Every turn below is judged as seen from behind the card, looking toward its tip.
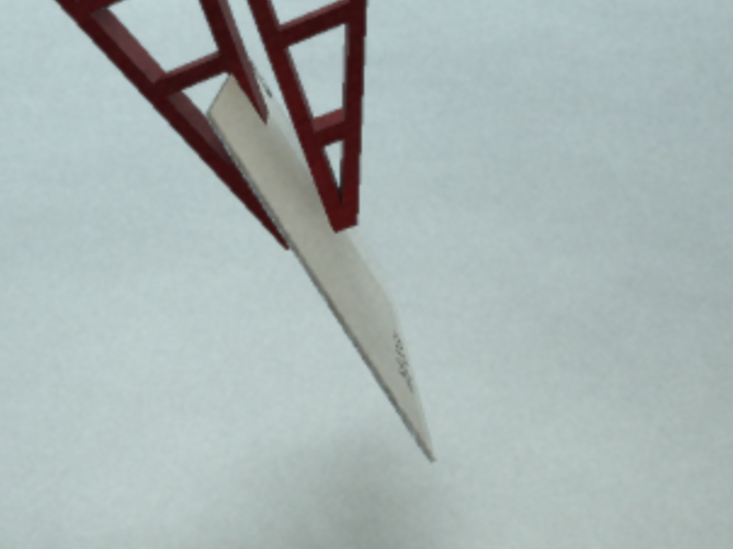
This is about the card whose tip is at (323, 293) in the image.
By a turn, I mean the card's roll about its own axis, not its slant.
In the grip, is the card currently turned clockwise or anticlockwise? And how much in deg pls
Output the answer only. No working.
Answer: clockwise, 12°

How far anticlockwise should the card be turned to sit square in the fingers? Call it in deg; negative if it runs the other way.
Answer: 12
